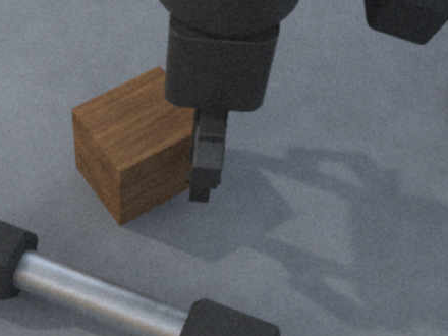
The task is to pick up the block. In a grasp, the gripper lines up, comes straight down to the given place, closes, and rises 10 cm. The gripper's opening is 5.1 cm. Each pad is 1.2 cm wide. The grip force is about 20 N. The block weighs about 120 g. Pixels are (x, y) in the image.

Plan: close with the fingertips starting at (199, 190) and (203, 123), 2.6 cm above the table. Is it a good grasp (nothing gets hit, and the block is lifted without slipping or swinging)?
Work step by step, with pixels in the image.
Way in: clear.
The fingers overlap it by 3.5 cm from their tips.
They meet a corner or a slope.
That's too steep for friction to hold.
Answer: No
